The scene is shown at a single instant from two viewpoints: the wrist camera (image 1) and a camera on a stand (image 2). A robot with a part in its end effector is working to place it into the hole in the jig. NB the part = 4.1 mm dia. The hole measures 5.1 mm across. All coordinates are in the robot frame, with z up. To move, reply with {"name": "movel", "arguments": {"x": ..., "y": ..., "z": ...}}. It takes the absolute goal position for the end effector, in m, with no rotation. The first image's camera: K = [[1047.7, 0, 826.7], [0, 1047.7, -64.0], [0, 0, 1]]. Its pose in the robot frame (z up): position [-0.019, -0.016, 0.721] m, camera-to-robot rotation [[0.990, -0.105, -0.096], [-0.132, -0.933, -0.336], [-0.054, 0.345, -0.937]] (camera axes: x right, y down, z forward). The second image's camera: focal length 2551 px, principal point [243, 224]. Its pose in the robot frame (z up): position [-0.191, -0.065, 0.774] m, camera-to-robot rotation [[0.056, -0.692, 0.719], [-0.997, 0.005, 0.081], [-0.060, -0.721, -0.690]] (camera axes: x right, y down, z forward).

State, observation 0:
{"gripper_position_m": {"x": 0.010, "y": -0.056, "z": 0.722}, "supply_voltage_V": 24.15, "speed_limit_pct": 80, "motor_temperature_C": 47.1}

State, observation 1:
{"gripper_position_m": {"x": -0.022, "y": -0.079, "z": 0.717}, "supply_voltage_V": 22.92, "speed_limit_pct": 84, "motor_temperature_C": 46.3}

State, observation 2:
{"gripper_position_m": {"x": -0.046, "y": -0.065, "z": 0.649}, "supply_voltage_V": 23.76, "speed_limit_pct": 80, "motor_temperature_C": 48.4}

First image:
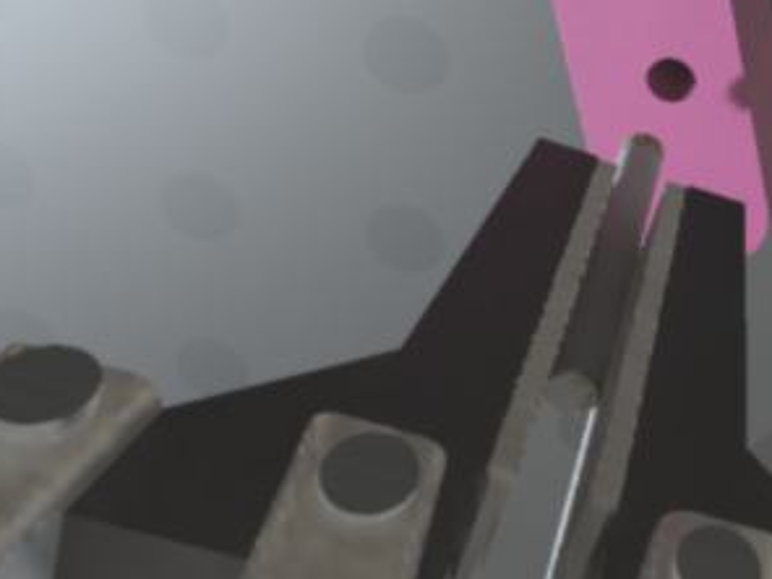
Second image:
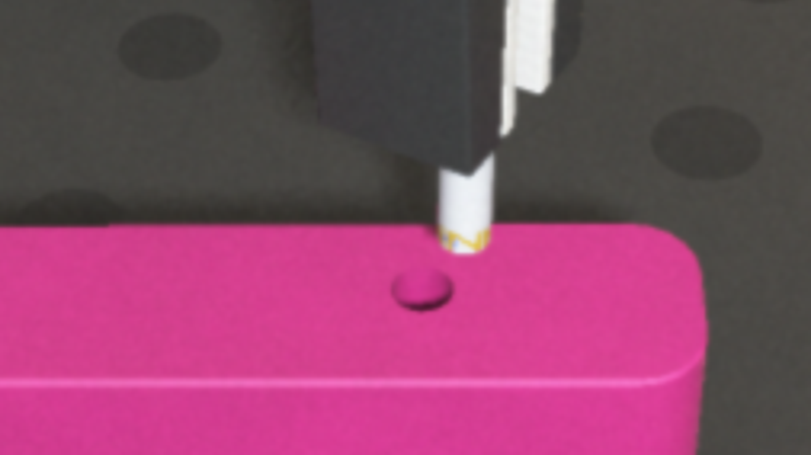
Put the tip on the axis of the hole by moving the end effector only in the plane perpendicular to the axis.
{"name": "movel", "arguments": {"x": -0.044, "y": -0.062, "z": 0.649}}

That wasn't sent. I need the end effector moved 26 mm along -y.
{"name": "movel", "arguments": {"x": -0.046, "y": -0.091, "z": 0.649}}
